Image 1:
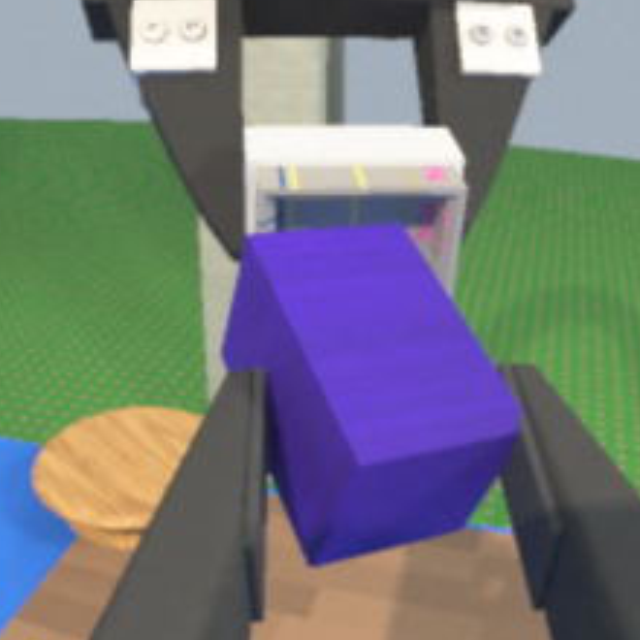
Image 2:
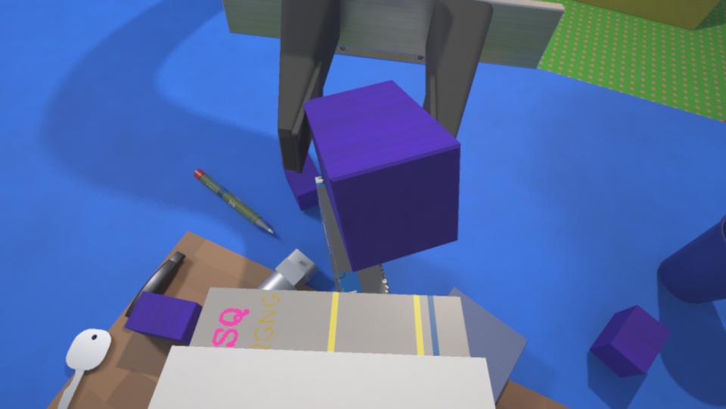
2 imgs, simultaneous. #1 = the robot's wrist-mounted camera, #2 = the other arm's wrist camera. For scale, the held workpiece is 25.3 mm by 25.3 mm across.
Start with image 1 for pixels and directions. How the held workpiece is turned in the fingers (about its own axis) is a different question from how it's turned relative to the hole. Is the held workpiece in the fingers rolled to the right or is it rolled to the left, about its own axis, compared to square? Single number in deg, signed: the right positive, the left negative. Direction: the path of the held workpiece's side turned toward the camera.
14.2
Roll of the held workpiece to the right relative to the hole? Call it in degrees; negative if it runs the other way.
8.5
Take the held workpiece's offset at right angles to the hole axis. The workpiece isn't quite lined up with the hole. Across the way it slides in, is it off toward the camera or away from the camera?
toward
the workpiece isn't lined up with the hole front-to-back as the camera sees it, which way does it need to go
back, away from the camera
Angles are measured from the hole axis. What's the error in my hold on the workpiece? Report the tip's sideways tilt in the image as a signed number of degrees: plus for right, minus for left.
-13.0°
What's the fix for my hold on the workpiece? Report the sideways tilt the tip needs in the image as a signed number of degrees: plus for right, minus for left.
13.0°
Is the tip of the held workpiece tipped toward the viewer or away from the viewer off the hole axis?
Toward
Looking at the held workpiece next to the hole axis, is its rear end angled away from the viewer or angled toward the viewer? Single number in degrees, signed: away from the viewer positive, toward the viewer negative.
15.7
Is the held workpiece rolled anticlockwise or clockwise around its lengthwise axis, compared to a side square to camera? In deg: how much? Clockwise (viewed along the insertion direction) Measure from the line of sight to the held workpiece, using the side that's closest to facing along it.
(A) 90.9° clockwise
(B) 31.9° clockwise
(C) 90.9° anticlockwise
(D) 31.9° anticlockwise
B
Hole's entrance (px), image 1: [357, 277]
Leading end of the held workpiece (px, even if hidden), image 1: [307, 287]
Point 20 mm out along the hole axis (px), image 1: [374, 342]
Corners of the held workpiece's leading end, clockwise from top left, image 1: [248, 233], [396, 223], [355, 332], [222, 349]
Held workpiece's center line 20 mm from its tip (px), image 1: [356, 383]
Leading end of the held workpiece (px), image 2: [402, 215]
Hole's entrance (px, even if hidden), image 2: [338, 339]
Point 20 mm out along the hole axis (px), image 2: [345, 251]
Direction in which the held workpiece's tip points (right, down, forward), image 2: [0.26, 0.57, -0.78]
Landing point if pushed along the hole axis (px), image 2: [408, 314]
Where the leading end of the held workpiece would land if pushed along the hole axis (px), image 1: [296, 221]
